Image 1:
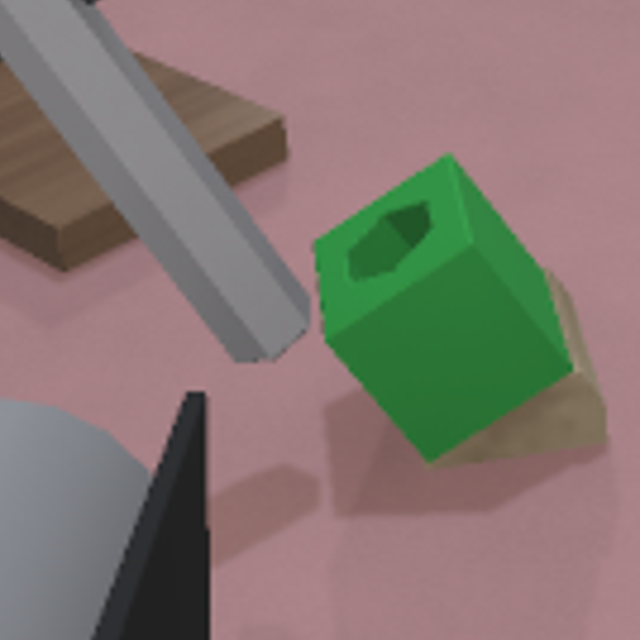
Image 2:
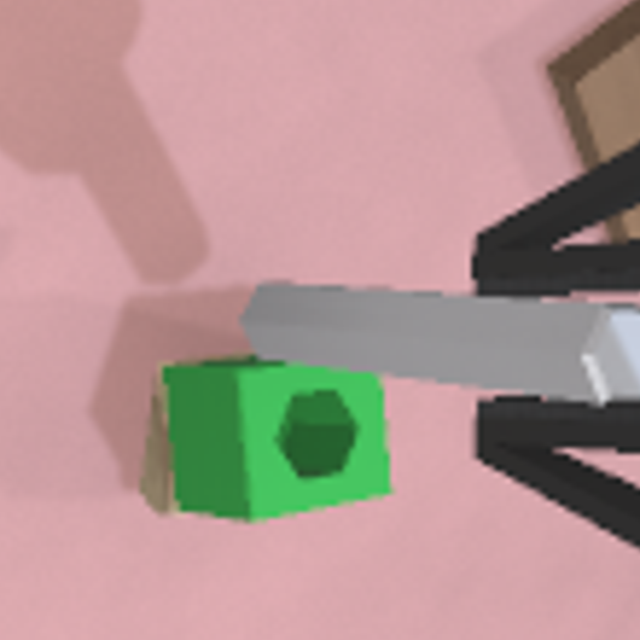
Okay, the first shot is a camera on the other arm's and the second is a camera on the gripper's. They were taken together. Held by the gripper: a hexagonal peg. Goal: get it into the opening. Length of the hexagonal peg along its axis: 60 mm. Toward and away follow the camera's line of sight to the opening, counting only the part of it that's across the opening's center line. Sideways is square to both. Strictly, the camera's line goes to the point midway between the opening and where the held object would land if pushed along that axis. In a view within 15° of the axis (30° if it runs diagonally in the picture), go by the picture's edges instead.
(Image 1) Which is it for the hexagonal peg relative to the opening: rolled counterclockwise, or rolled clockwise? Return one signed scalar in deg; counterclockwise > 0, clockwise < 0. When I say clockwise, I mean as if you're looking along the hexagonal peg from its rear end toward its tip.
-6
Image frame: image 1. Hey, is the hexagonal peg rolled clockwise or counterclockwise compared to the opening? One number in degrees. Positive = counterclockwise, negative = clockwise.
-6
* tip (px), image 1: x=277, y=335
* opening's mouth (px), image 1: x=387, y=241
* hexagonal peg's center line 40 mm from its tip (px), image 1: x=49, y=30
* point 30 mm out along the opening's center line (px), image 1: x=211, y=25
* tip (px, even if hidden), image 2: x=274, y=320
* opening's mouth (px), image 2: x=318, y=433
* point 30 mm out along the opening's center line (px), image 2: x=472, y=445
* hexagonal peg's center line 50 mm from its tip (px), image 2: x=555, y=347
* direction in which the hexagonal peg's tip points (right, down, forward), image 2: [-0.65, -0.06, 0.75]
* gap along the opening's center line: 0 mm
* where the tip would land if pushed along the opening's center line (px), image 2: x=272, y=320
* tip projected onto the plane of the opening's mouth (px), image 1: x=279, y=337
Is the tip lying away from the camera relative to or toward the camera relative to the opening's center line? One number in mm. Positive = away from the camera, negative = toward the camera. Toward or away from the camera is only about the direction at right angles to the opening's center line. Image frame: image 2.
-6
